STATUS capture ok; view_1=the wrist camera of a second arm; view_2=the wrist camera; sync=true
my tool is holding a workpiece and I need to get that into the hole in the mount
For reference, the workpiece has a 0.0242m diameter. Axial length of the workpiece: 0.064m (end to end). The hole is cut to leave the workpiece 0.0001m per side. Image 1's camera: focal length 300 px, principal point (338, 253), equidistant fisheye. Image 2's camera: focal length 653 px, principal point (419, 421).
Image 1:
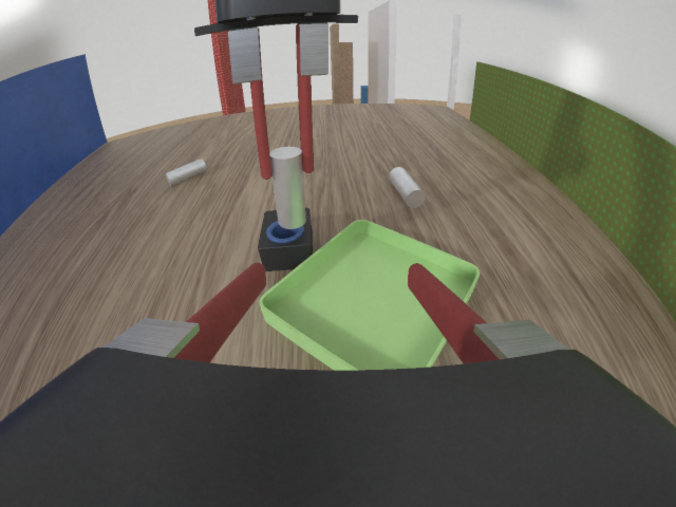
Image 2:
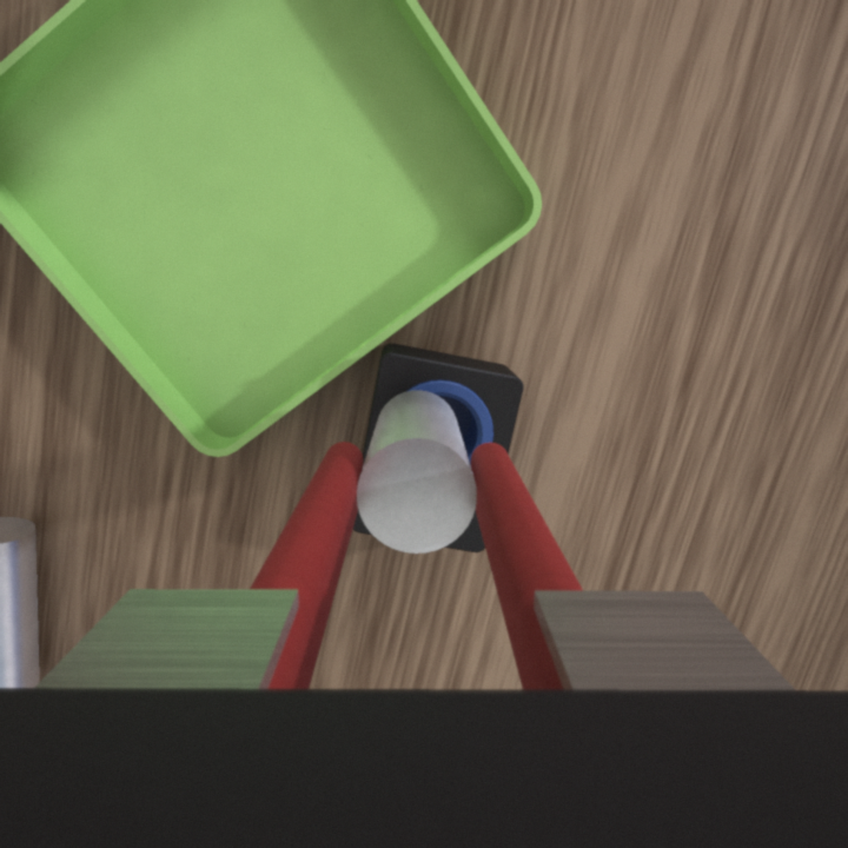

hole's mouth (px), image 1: (284, 229)
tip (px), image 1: (292, 220)
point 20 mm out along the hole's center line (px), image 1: (281, 210)
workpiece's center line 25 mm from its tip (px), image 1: (289, 196)
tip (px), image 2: (417, 430)
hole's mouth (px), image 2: (439, 434)
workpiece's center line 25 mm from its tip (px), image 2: (417, 450)
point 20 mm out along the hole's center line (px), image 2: (443, 452)
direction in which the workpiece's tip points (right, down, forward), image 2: [0.00, -0.19, 0.98]
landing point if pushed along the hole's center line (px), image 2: (416, 422)
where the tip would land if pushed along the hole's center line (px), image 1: (293, 230)

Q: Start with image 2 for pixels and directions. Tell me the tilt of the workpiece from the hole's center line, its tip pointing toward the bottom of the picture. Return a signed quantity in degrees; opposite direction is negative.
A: 2.1

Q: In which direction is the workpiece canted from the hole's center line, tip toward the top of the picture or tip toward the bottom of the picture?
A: down

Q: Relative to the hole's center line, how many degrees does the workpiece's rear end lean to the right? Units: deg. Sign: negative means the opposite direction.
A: -1.4

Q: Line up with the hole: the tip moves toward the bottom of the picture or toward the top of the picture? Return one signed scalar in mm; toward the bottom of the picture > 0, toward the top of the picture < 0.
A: 4.1

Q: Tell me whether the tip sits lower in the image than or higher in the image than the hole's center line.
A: higher
